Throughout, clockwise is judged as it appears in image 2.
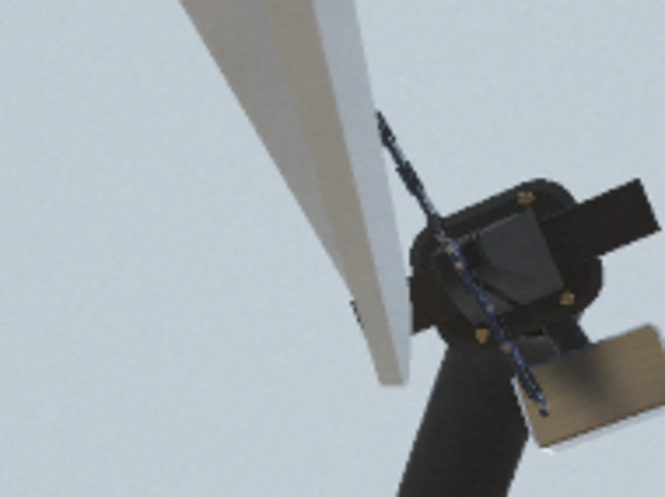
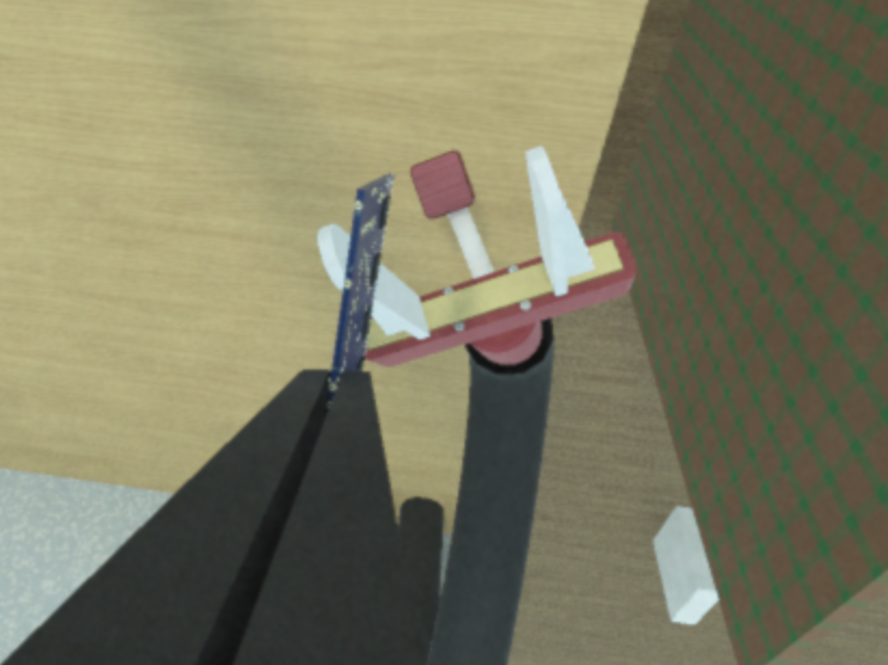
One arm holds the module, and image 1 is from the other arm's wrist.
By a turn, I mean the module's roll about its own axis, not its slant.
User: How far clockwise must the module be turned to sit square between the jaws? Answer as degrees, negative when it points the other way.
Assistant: -7
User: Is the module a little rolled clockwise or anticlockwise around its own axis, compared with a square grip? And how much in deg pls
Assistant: clockwise, 7°
